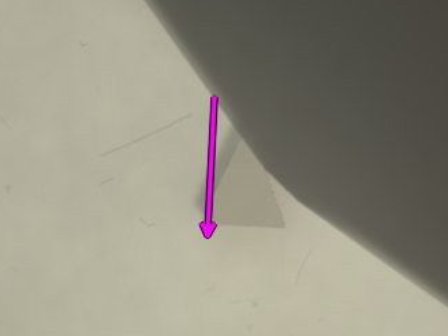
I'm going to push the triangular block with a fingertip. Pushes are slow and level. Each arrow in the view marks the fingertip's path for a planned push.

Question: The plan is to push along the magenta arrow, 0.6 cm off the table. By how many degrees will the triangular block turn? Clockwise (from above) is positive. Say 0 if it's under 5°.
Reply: -19
